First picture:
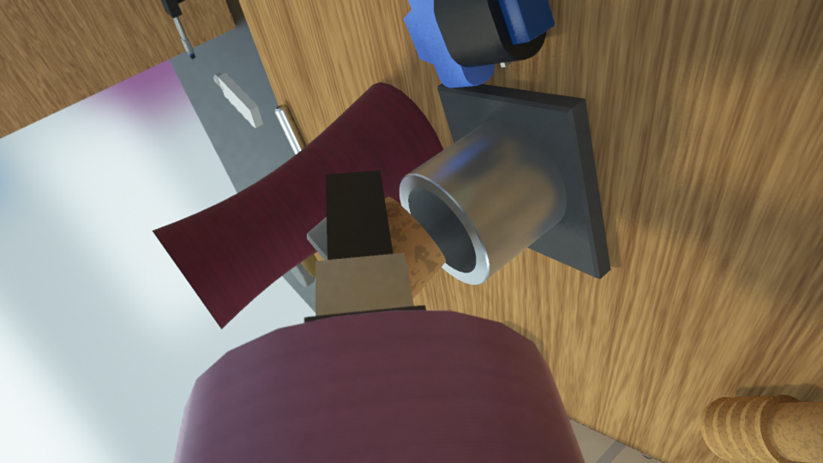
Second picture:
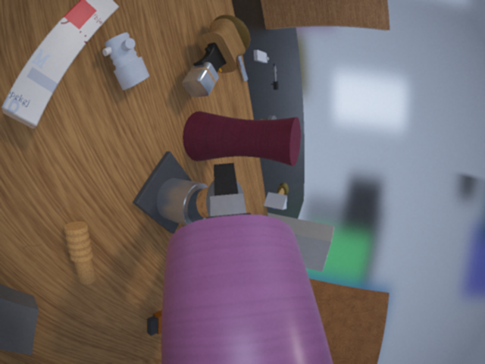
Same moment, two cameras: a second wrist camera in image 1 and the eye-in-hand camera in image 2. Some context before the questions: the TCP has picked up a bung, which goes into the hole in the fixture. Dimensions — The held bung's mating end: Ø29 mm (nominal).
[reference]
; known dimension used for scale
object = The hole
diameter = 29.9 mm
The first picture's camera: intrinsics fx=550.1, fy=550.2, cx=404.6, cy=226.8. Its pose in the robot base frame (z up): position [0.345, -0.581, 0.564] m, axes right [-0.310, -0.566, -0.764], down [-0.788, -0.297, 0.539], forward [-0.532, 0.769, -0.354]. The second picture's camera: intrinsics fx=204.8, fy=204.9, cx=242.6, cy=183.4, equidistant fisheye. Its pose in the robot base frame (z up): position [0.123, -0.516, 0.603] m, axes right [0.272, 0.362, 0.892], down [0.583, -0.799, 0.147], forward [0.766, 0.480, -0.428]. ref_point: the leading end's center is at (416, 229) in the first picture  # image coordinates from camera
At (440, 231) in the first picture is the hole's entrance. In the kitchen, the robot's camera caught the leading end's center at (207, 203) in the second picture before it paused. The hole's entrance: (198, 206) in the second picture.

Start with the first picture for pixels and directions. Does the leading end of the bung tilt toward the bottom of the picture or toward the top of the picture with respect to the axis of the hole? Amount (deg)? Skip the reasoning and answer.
5.7° up
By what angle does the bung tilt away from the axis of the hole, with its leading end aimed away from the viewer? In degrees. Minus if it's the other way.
-13.4
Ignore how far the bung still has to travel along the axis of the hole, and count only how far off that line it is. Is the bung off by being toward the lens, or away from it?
Away from the lens, 3.1 mm.
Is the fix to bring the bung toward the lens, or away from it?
Toward the lens, 3.1 mm.
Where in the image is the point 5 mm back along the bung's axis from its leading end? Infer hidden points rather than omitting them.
(403, 240)
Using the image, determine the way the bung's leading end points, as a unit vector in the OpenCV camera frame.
[0.74, -0.66, 0.13]
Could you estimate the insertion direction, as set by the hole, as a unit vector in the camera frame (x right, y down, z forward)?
[0.76, -0.54, 0.35]
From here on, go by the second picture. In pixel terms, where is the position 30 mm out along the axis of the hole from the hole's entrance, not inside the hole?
(229, 213)
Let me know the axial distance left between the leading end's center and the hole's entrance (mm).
4.9
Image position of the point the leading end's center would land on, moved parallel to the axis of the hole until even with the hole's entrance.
(202, 202)
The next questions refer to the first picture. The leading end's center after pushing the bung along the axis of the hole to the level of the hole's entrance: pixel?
(428, 221)
